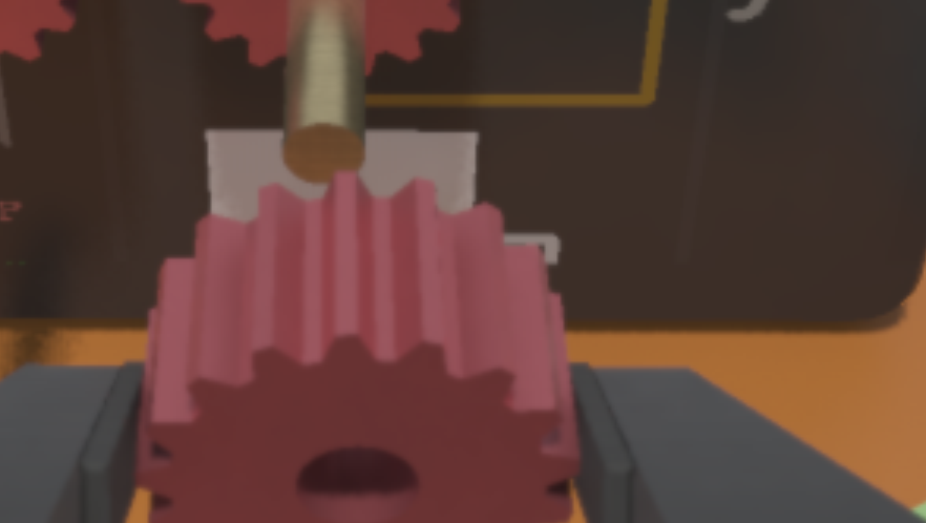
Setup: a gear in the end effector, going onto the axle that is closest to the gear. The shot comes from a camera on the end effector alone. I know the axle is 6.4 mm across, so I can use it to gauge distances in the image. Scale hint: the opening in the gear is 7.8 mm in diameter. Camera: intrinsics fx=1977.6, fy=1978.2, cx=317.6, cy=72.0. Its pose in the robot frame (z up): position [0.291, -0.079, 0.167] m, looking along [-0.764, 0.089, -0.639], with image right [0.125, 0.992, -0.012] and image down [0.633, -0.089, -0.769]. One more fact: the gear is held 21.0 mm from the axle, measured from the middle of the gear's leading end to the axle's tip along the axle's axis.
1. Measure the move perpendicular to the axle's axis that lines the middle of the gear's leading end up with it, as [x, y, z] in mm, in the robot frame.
[-0.4, -2.5, -3.7]
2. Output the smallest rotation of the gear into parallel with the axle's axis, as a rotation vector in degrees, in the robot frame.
[0, 0, -1]
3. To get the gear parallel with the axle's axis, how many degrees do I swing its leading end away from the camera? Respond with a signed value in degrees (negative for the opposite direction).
0.1
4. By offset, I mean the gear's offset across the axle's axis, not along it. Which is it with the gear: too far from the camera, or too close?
Too close to the camera, 3.7 mm.
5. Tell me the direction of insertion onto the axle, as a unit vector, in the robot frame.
[-0.99, 0.14, 0.00]
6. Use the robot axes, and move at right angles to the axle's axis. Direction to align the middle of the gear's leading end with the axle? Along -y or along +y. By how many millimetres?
-y, 2.5 mm
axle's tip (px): (323, 154)
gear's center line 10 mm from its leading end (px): (357, 437)
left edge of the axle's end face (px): (282, 154)
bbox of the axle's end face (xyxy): [282, 123, 364, 184]
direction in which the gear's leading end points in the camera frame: [0.01, -0.64, 0.77]
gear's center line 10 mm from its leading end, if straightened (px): (355, 436)
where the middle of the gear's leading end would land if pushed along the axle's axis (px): (355, 118)
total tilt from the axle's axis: 0.6°
